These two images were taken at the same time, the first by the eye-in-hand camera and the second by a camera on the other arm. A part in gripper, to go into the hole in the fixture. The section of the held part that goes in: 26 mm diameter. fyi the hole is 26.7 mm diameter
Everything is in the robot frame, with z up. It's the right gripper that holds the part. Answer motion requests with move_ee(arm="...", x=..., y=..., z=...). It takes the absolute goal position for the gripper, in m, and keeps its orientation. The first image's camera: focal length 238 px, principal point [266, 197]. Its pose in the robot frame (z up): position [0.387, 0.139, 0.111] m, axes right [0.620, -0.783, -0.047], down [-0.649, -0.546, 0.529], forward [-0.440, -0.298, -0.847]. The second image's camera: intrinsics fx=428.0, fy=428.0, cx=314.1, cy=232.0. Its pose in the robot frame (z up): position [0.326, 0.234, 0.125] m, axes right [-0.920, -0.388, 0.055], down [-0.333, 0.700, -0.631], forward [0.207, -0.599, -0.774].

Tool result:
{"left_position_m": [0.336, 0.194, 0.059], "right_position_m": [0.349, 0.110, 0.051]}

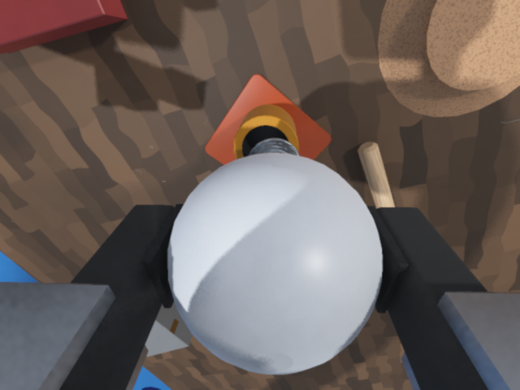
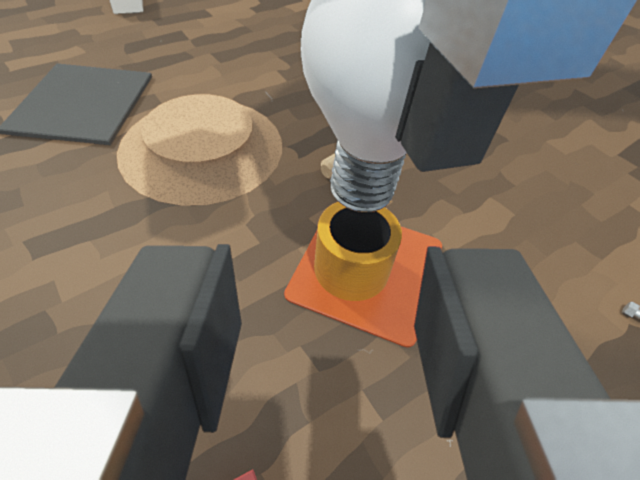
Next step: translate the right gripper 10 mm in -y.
move_ee(arm="right", x=0.349, y=0.100, z=0.051)
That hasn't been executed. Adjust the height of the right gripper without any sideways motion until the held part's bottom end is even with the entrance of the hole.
move_ee(arm="right", x=0.349, y=0.110, z=0.033)
